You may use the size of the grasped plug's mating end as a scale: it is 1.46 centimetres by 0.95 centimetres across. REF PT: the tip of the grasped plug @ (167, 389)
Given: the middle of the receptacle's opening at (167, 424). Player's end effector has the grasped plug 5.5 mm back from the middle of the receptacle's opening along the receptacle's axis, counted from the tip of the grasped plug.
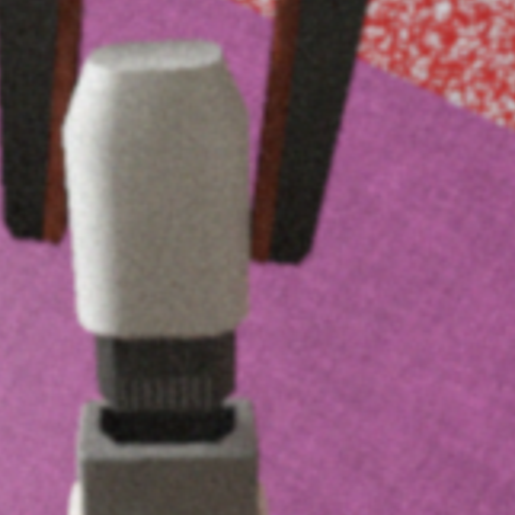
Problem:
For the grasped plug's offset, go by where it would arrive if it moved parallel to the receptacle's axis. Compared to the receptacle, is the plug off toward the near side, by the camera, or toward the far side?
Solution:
Toward the near side, 2.8 mm.
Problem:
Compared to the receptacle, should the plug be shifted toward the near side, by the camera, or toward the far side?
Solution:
Toward the far side, 2.8 mm.
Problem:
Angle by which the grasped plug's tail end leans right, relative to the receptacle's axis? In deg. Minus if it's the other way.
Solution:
-1
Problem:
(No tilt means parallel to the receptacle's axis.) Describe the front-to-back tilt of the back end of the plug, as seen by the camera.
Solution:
Leaning toward the camera
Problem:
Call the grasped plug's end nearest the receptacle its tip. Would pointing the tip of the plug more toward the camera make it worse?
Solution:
No
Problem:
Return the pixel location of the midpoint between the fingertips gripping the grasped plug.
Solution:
(156, 246)
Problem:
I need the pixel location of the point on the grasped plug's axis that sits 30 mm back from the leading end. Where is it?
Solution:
(157, 106)
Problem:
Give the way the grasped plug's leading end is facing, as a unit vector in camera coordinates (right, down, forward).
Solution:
[0.06, 0.81, 0.58]
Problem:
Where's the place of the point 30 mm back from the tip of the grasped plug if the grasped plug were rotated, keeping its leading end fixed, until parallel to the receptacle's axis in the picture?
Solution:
(162, 97)
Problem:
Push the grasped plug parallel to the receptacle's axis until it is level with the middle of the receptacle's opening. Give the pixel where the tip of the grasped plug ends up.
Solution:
(168, 436)
